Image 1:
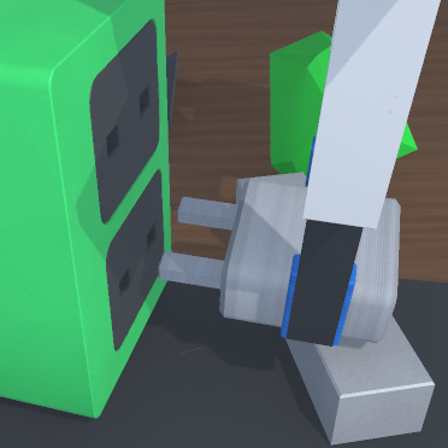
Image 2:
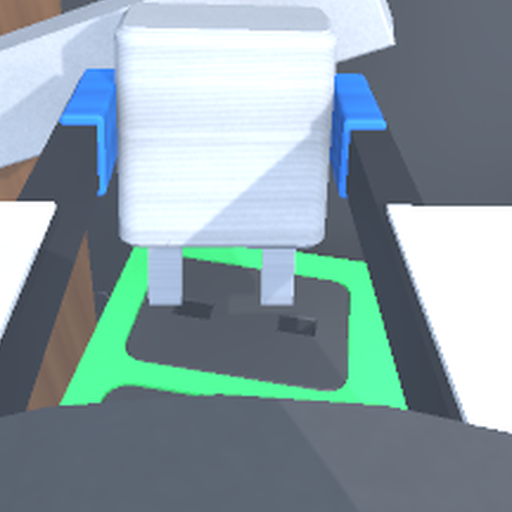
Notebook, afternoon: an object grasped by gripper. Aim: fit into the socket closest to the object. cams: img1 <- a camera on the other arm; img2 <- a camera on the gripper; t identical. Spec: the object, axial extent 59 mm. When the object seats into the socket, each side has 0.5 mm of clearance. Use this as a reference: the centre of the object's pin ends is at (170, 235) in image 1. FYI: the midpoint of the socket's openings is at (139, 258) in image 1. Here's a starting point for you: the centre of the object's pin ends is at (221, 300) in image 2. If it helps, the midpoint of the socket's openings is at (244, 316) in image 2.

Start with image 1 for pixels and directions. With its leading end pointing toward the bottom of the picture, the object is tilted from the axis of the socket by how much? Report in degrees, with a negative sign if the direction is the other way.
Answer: 0
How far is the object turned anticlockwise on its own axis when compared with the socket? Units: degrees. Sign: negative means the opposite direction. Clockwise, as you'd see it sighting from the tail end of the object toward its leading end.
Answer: 9
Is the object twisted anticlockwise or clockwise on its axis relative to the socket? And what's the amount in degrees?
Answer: anticlockwise, 9°
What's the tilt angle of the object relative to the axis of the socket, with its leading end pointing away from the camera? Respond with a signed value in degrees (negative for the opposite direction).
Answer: -5
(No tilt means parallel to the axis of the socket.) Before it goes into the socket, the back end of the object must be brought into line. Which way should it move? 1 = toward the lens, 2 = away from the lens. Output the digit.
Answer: 1
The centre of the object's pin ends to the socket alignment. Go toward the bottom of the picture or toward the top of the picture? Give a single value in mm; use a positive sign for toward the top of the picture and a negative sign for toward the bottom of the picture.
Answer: -7.4
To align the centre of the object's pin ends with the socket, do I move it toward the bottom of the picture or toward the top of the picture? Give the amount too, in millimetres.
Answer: down, 7.4 mm
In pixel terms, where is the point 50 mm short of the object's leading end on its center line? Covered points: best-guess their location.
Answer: (357, 264)
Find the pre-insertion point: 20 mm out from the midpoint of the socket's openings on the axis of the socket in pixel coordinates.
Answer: (209, 270)
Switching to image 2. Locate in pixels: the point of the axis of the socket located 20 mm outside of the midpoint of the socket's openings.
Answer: (254, 235)
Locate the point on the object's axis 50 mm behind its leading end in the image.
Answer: (226, 62)
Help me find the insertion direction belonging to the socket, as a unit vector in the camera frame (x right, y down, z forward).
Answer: [-0.11, 0.92, 0.37]
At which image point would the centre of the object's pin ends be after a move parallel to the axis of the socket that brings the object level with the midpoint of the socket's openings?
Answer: (218, 330)
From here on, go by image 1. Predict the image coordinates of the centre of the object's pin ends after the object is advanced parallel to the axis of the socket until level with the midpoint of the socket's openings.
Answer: (143, 231)
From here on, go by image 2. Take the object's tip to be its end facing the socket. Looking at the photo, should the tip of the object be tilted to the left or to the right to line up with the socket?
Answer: To the left.
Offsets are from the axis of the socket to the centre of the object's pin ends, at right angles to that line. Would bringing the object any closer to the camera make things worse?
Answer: Yes
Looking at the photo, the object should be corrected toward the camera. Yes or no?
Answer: No
